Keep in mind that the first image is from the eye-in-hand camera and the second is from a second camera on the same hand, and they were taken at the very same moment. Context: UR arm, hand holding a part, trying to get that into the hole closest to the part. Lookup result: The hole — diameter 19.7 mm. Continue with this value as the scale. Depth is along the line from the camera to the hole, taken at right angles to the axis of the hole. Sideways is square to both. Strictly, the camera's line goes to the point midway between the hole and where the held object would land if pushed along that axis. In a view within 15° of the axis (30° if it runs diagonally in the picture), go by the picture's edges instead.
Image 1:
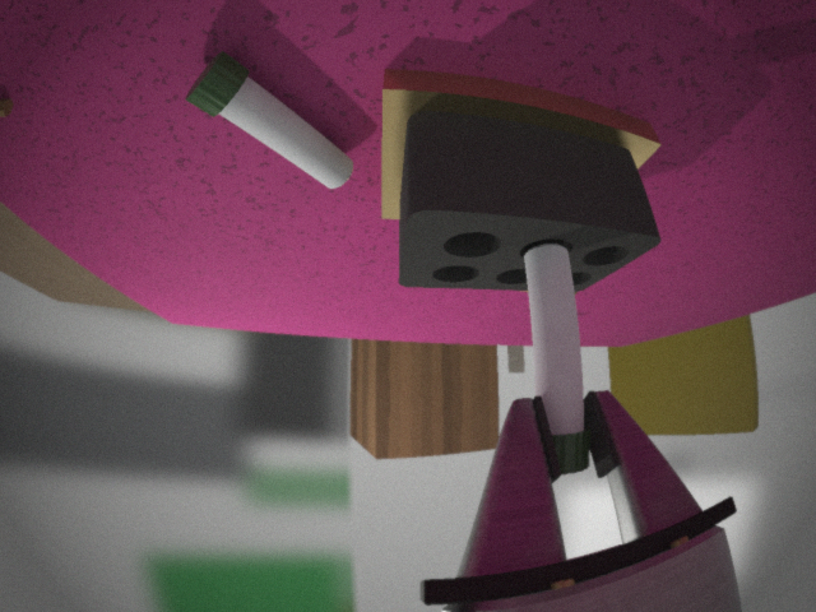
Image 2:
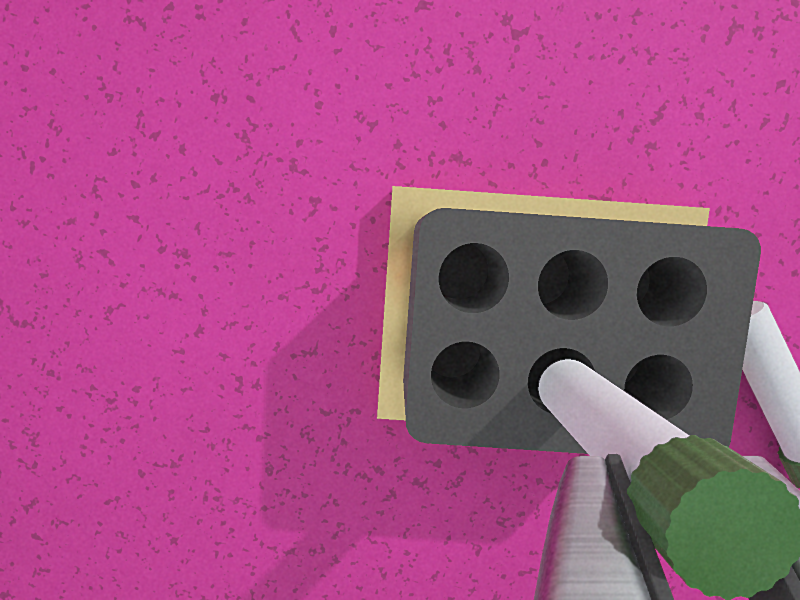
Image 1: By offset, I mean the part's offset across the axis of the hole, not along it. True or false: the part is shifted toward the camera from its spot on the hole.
True

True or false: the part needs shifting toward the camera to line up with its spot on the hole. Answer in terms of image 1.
False
